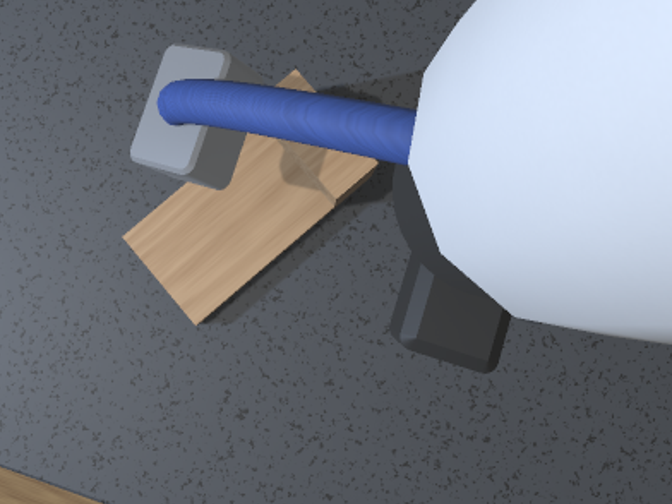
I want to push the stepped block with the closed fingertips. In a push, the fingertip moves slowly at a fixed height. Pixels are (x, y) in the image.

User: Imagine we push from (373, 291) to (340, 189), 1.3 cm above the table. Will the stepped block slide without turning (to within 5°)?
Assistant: No
